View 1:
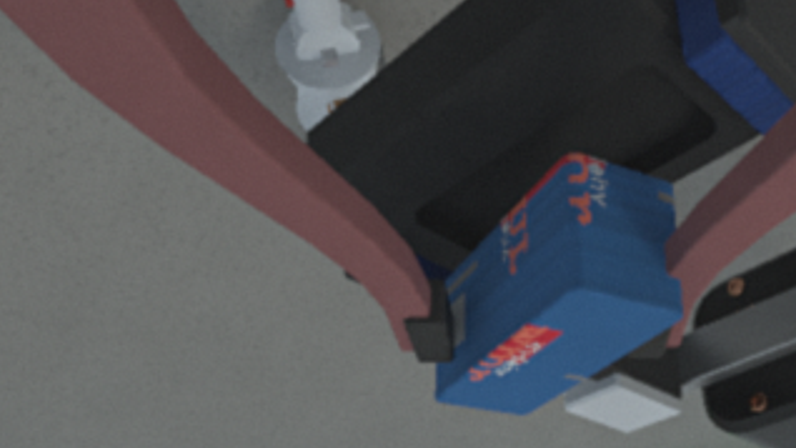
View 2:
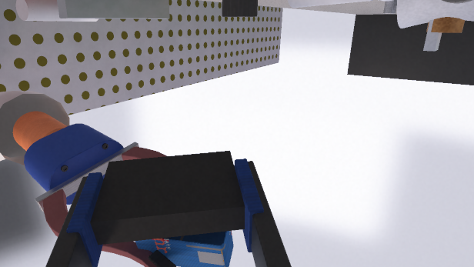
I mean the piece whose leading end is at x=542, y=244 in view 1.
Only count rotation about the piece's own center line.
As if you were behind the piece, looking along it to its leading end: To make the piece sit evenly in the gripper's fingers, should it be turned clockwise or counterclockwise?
Counterclockwise

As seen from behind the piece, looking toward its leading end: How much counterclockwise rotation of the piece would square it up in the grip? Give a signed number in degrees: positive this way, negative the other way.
+29

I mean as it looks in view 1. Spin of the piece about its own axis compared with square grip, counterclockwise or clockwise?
Clockwise

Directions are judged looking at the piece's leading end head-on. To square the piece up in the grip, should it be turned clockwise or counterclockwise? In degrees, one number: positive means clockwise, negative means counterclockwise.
+29
